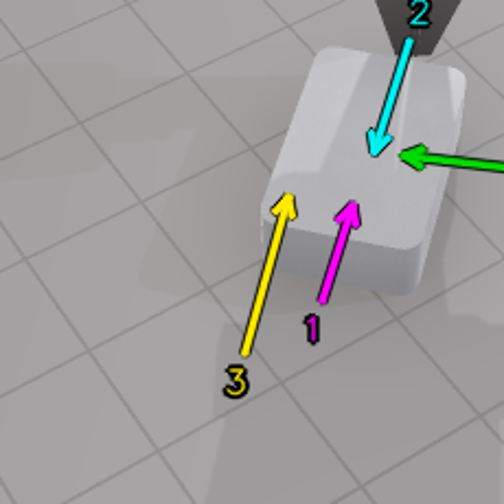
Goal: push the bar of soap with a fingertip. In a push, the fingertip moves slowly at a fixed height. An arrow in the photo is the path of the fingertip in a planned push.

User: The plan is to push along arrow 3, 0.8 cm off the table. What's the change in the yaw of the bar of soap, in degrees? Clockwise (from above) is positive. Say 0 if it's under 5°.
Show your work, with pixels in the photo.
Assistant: The push goes from (244, 353) to (288, 197).
In the photo, it goes mostly up.
The center of mass is at (365, 167). Projected to the push's height, it's at (365, 175).
The push's line passes left of the center of mass.
Pushing up, left of the center of mass, turns it clockwise.
Answer: 16
